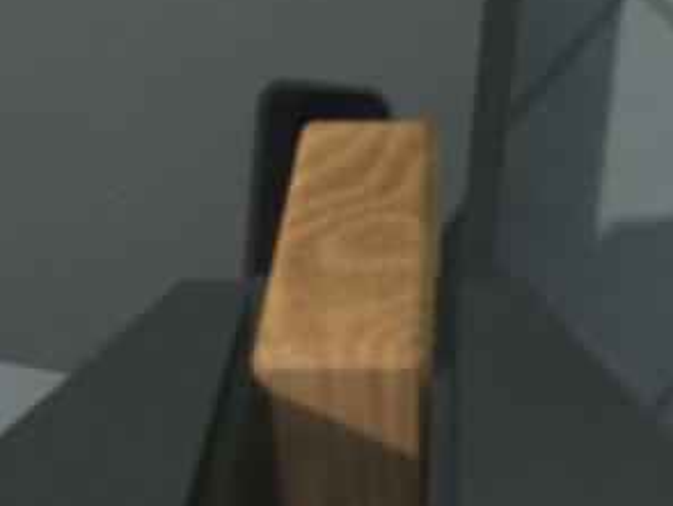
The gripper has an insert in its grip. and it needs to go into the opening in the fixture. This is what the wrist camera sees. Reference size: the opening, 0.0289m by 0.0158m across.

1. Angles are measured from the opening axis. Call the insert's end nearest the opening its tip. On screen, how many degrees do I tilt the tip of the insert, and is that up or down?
34°, down
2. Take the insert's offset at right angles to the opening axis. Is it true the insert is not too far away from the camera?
Yes
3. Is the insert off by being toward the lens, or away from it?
Toward the lens, 10.7 mm.
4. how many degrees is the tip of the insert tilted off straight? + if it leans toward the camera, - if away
-8°
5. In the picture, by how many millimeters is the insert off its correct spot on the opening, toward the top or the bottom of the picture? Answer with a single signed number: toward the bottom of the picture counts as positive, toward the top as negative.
+2.7 mm
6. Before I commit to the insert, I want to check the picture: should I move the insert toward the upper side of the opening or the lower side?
Move it toward the upper side in the picture.
